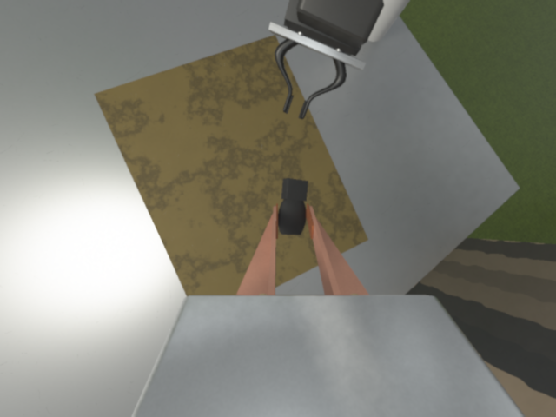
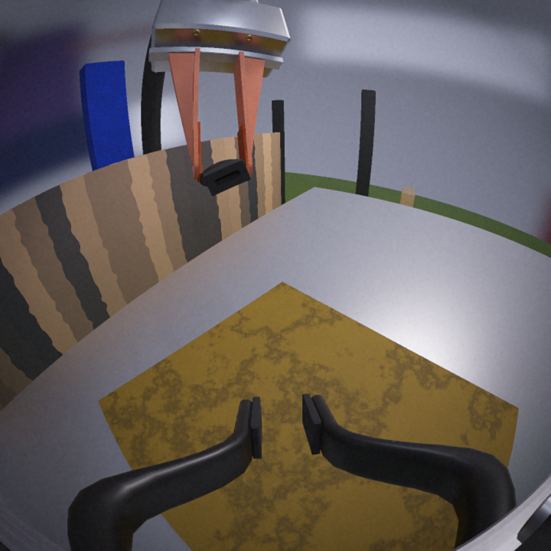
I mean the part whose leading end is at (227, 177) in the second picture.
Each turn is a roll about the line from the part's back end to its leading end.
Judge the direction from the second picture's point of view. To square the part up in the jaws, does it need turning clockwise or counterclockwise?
clockwise
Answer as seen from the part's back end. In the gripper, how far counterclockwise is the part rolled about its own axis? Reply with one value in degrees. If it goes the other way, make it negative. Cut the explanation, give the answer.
-24.3
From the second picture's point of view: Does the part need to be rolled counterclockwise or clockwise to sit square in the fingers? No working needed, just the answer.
clockwise
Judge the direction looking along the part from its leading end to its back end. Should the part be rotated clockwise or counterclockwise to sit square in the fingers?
clockwise
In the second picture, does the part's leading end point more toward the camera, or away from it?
toward
